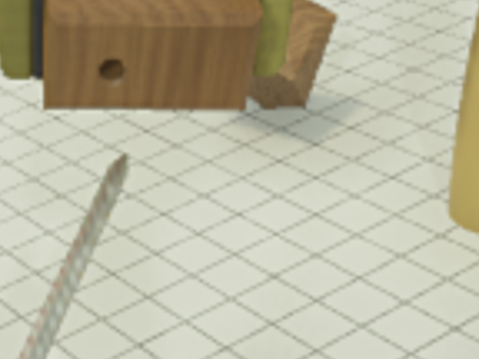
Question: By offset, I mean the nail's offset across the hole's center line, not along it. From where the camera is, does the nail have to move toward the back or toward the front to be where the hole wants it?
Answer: front
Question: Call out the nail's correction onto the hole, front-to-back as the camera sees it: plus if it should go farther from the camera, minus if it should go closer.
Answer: -5 mm
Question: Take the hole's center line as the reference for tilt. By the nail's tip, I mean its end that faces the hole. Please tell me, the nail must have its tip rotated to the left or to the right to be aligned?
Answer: To the left.
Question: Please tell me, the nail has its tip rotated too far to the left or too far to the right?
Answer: Too far to the right.
